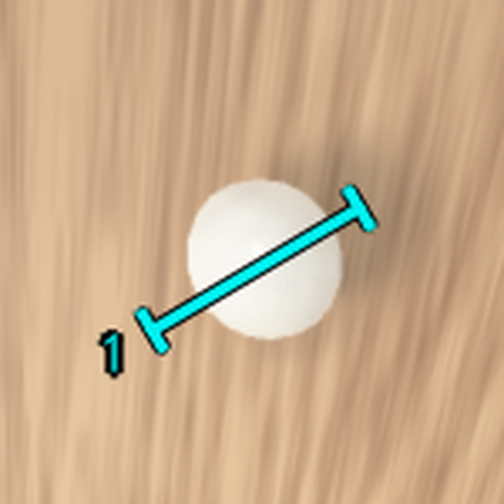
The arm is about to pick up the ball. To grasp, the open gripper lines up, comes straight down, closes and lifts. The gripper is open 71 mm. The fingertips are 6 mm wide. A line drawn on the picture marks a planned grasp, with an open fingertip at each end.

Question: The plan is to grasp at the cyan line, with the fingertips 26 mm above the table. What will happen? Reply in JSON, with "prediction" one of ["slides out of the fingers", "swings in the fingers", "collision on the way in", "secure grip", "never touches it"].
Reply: {"prediction": "secure grip"}
